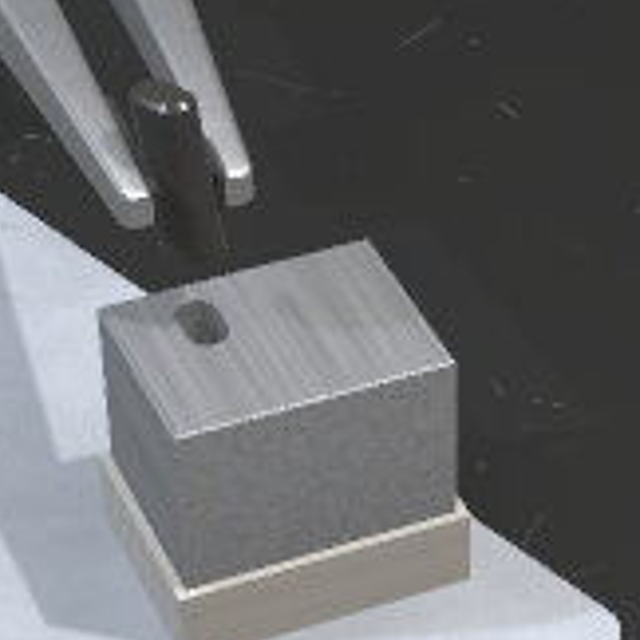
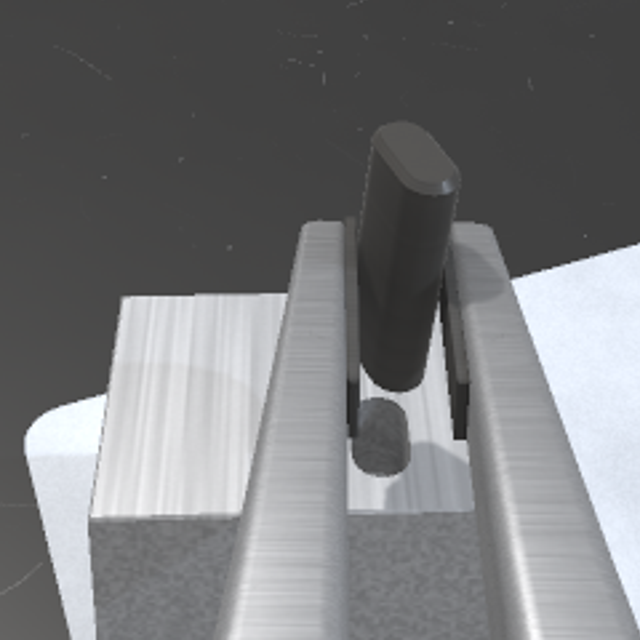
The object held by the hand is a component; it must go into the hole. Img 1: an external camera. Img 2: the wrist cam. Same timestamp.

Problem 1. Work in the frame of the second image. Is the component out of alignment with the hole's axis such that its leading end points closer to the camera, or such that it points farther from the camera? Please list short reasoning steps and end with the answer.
If it were straight, the component would be seen about 47° from end-on
It's seen about 43° from end-on
Its top leans 47 - 43 = 4° closer to the camera, so its leading end points farther from the camera
Final answer: Farther

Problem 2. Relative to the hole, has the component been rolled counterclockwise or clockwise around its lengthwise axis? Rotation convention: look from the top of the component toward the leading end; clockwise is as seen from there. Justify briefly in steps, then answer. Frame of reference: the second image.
Across its leading end, its midline runs from (363, 363) to (402, 350)
Matched to the hole, that would run from (361, 356) to (404, 358)
So it's rolled about 25° counterclockwise
Final answer: Counterclockwise

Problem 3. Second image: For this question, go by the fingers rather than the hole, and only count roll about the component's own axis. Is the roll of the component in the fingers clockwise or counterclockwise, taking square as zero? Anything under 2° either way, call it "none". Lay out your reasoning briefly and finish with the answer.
Across its leading end, its midline runs from (363, 363) to (402, 350)
Square in the fingers, that would run from (361, 355) to (404, 358)
So it's rolled about 27° counterclockwise
Final answer: Counterclockwise

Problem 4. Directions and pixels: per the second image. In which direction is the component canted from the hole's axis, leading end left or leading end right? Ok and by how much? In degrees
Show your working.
Leading end at (383, 357)
30 mm back along its center line: (410, 191)
If it were straight, that would be at (388, 178)
The difference has a component of 22.3 px right
At about 7.6 px/mm, that's 22.3 / 7.6 = 2.9 mm
Its top leans asin(2.9 / 30) = 6° that way, so its leading end points left
Final answer: 6° left
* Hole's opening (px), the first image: (202, 322)
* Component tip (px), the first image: (195, 254)
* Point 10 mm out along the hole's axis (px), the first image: (199, 282)
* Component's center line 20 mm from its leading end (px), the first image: (177, 167)
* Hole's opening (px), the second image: (379, 435)
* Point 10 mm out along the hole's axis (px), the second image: (381, 382)
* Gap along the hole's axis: 15.7 mm
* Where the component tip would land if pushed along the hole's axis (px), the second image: (380, 442)
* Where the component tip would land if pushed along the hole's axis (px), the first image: (200, 319)

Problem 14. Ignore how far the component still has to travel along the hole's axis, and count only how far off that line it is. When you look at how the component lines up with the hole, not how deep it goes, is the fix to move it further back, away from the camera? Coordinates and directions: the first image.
No

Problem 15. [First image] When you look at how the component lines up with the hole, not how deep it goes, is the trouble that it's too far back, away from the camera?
Yes
